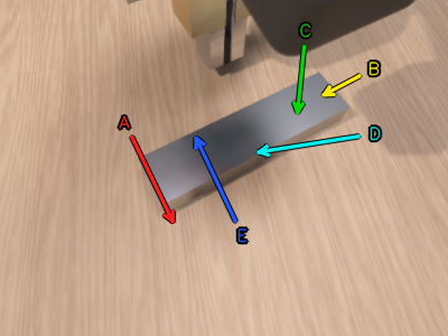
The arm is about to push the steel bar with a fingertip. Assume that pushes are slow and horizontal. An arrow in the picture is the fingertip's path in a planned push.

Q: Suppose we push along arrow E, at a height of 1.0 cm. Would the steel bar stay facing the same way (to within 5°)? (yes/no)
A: no
